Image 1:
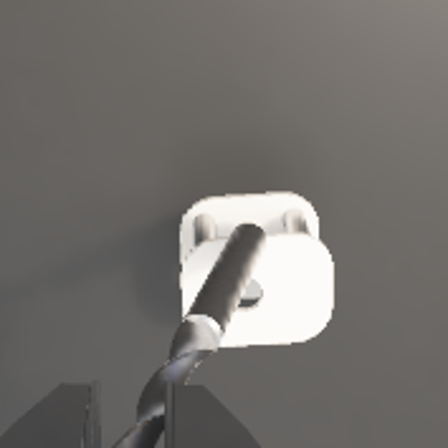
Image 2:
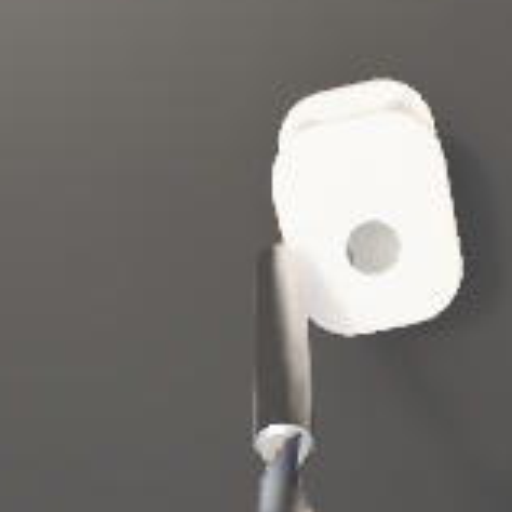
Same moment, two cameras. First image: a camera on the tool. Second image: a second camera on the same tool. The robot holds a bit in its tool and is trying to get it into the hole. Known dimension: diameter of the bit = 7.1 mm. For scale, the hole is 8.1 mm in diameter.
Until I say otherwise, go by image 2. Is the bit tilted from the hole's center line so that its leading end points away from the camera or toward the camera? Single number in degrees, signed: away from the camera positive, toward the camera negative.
-15.4
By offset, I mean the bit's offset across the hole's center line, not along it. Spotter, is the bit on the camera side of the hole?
No
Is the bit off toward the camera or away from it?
away
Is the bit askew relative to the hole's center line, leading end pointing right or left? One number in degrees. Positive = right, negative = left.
-3.2
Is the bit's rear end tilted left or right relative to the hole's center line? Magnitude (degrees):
right, 3.2°
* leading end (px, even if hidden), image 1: (249, 238)
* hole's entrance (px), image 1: (243, 294)
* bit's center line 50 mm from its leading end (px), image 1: (182, 367)
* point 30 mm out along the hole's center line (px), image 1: (254, 371)
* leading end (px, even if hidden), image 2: (280, 263)
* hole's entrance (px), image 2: (373, 249)
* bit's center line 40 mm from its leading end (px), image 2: (284, 450)
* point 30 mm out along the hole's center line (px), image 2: (378, 322)
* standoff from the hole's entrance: 2 mm
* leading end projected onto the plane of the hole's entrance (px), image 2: (280, 258)
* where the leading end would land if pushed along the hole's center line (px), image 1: (248, 233)
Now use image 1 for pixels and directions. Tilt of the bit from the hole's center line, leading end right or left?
right
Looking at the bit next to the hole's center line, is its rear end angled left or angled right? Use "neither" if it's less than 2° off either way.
left
